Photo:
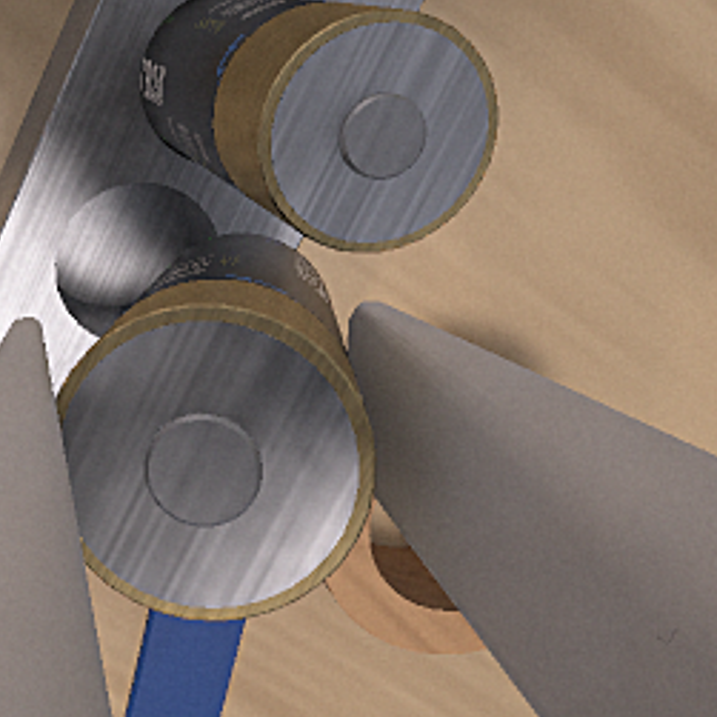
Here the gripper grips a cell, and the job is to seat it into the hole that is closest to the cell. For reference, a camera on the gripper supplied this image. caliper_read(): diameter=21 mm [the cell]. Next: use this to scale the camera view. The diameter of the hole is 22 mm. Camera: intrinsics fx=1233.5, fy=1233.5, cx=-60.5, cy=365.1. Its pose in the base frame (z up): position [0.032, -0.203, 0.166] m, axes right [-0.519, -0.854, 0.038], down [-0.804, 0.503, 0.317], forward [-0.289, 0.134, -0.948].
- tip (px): [239, 321]
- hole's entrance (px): [138, 265]
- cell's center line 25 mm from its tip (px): [231, 355]
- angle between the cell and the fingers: 16 deg
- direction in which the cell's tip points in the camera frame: [0.26, -0.17, 0.95]
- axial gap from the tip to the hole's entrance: 19 mm
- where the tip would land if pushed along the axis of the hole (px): [201, 282]
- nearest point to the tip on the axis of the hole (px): [168, 303]
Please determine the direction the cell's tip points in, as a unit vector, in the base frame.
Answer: [-0.28, -0.18, -0.94]
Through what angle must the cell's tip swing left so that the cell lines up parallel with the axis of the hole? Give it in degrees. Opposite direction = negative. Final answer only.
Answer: 17
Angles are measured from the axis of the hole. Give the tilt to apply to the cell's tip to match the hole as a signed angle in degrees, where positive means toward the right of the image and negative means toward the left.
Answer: -17°
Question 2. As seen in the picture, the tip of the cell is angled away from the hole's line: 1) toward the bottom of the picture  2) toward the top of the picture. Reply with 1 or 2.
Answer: 1
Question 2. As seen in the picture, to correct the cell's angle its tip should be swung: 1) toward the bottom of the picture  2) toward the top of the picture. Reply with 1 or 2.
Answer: 2
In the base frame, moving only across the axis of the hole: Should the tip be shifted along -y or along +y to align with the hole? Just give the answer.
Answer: +y
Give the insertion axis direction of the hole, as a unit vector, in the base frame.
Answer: [0.00, 0.00, -1.00]
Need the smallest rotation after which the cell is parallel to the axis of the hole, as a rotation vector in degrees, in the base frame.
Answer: [11, -16, 0]
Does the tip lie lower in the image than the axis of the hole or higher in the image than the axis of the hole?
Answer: lower
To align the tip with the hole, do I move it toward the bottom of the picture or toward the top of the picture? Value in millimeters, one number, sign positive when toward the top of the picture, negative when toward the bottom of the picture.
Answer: 2
